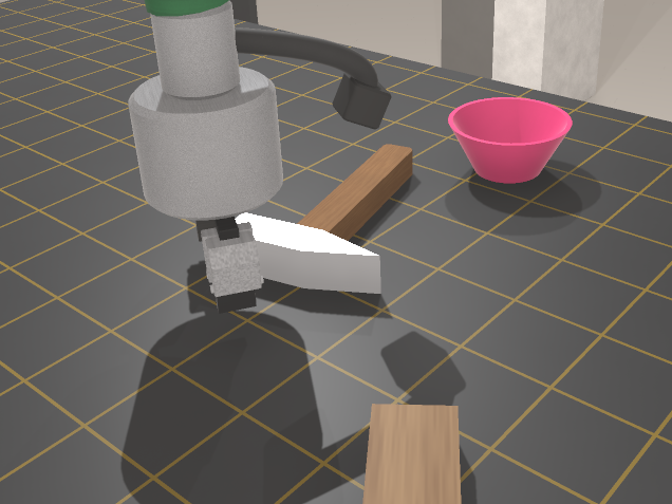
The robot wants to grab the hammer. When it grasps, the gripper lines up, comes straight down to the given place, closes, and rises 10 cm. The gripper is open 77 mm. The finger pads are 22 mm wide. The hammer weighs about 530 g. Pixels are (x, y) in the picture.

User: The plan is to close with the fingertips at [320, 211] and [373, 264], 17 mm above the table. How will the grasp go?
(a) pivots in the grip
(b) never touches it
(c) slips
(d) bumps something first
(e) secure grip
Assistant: d
